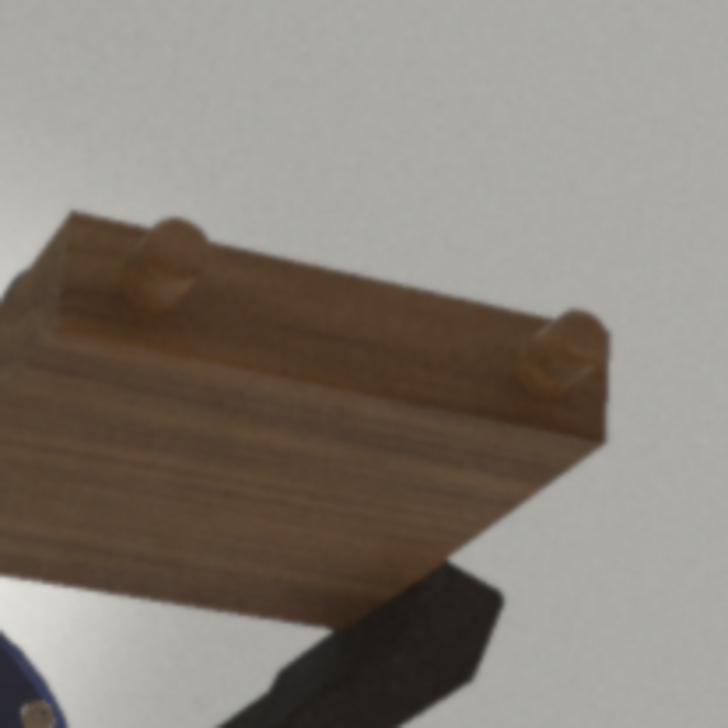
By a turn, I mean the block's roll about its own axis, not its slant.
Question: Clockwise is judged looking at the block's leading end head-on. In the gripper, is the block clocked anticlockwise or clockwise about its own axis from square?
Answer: Anticlockwise
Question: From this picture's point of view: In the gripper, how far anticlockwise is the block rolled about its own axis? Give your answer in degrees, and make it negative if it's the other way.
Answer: 19
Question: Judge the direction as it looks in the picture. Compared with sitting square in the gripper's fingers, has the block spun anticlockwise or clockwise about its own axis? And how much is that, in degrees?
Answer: 19° anticlockwise
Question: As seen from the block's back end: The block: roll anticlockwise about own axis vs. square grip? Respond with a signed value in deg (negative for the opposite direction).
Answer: -19
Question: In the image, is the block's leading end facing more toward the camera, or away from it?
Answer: Toward
